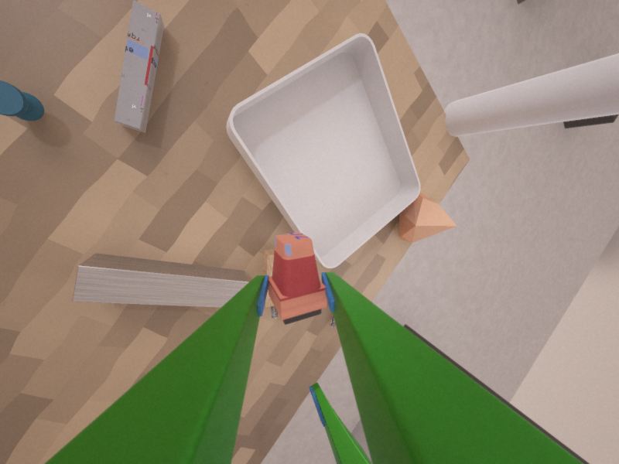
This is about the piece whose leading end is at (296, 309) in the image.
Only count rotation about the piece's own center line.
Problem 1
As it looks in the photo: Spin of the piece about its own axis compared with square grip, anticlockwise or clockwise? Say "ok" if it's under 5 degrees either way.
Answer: Anticlockwise
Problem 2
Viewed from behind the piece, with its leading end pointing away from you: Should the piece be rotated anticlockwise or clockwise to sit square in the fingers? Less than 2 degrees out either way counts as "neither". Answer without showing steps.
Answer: Clockwise
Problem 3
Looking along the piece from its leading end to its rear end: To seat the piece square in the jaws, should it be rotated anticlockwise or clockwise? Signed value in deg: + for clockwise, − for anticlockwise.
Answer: -19
